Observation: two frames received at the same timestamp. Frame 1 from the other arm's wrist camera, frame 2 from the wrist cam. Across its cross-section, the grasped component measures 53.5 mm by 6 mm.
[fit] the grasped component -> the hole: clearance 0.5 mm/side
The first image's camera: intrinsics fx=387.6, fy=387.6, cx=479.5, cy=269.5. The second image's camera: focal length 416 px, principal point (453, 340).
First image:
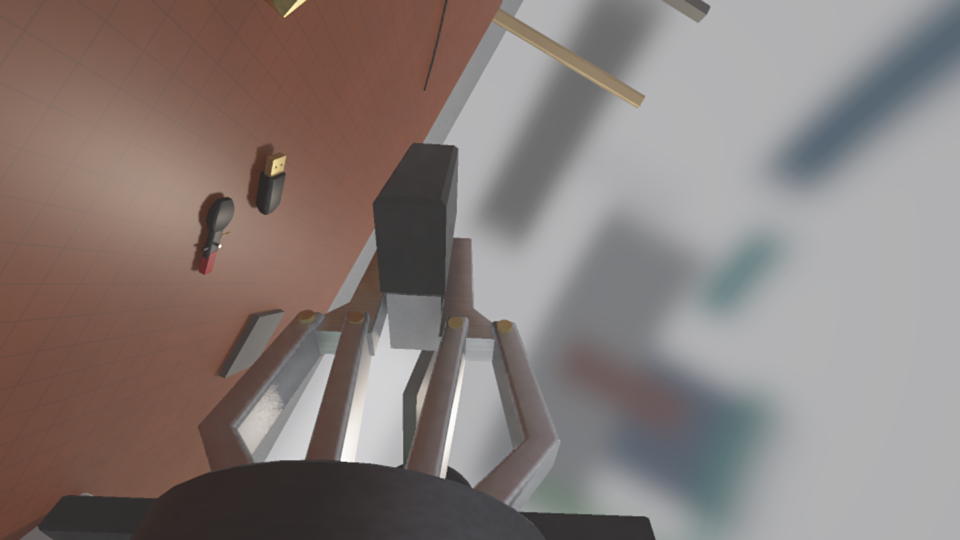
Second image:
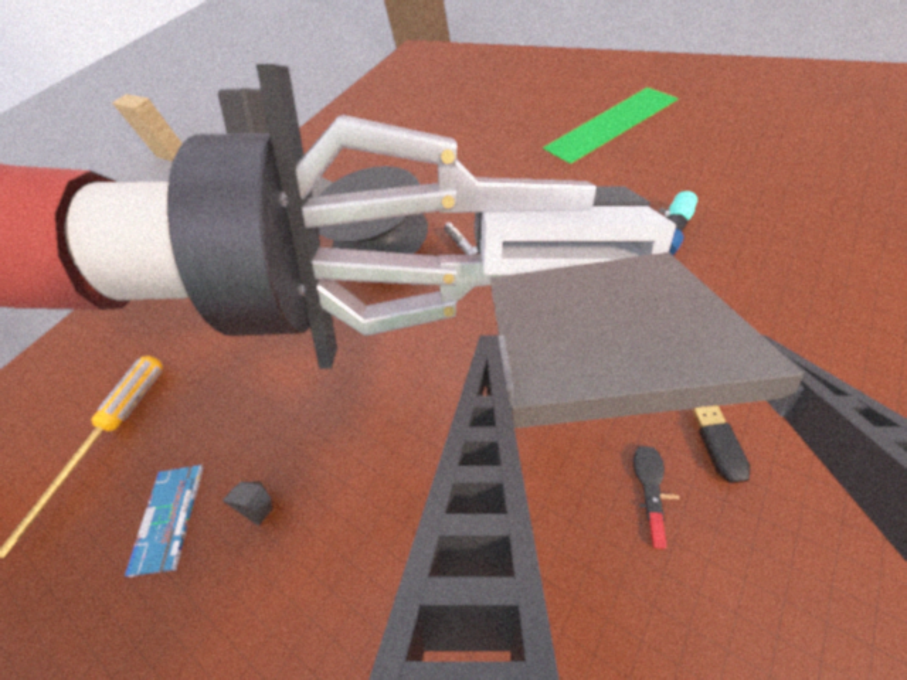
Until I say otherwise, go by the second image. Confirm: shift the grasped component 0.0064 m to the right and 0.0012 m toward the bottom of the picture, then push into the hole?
No. Swing the grasped component's back end 2° toward the top of the picture, pivoting on its leading end. Turn it 9° clockwise, as seen from its back end. Then make that move, and push it straight in.
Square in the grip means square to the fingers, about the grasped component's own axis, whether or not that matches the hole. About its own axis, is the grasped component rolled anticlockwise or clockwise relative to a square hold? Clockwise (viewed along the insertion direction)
anticlockwise
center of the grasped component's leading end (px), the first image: (428, 350)
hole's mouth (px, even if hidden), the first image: (426, 298)
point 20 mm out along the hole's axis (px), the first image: (427, 332)
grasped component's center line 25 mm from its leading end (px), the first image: (426, 387)
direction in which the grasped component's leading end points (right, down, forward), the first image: [0.10, -0.85, -0.51]
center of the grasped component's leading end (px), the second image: (577, 273)
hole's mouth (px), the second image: (577, 250)
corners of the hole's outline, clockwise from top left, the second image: (502, 240), (655, 240), (650, 259), (501, 259)
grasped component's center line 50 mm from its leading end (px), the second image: (635, 375)
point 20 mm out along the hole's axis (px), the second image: (592, 271)
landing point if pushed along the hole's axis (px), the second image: (559, 246)
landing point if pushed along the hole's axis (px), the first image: (427, 306)
